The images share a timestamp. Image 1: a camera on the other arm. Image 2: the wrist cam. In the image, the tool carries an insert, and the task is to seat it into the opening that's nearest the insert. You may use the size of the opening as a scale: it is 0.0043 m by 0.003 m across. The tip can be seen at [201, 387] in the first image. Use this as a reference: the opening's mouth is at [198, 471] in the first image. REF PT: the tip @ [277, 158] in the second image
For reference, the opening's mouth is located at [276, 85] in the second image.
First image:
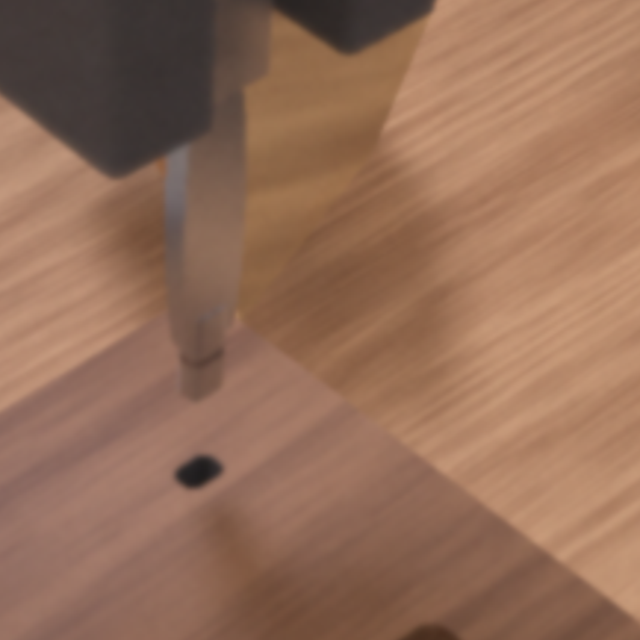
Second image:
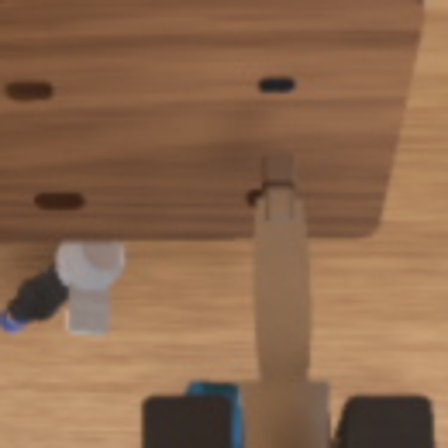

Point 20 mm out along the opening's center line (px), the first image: [203, 293]
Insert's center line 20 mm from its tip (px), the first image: [206, 186]
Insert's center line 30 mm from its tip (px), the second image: [284, 402]
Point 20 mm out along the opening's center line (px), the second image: [281, 232]
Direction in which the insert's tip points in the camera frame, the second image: [0.00, -0.95, 0.33]
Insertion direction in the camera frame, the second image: [0.00, -0.95, 0.33]
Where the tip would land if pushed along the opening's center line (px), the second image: [275, 86]
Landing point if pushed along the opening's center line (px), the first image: [198, 473]
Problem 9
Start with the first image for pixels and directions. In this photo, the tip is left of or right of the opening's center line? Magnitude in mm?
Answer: 0 mm
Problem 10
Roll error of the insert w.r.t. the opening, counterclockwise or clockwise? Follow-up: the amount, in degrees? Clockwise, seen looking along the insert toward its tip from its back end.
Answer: 0°
